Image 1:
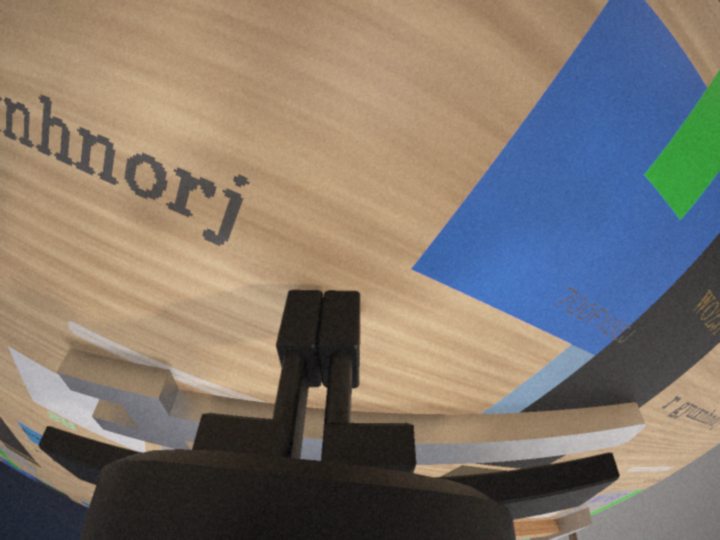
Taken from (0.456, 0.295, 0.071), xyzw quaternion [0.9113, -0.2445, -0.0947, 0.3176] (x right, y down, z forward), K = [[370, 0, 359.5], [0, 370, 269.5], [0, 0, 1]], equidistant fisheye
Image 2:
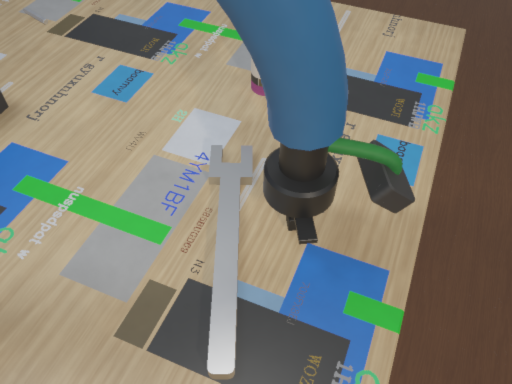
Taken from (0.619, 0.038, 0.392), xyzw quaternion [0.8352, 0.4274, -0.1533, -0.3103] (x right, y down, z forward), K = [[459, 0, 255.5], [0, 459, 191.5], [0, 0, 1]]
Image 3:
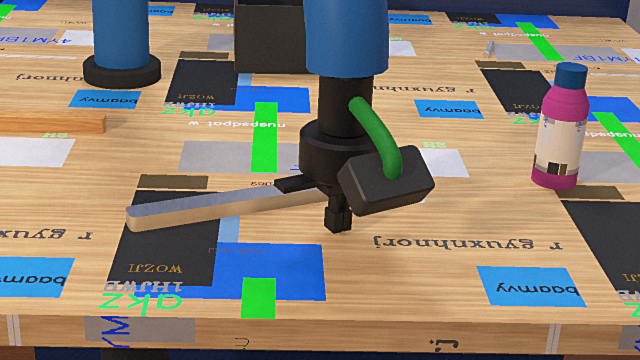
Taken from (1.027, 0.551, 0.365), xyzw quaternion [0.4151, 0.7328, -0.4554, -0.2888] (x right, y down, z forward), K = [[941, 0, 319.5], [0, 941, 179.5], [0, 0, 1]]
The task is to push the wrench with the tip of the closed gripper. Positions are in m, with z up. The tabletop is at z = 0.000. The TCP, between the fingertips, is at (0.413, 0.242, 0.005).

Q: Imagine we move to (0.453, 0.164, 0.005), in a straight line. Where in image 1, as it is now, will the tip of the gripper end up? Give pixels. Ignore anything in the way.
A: (534, 400)

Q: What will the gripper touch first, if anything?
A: Nothing
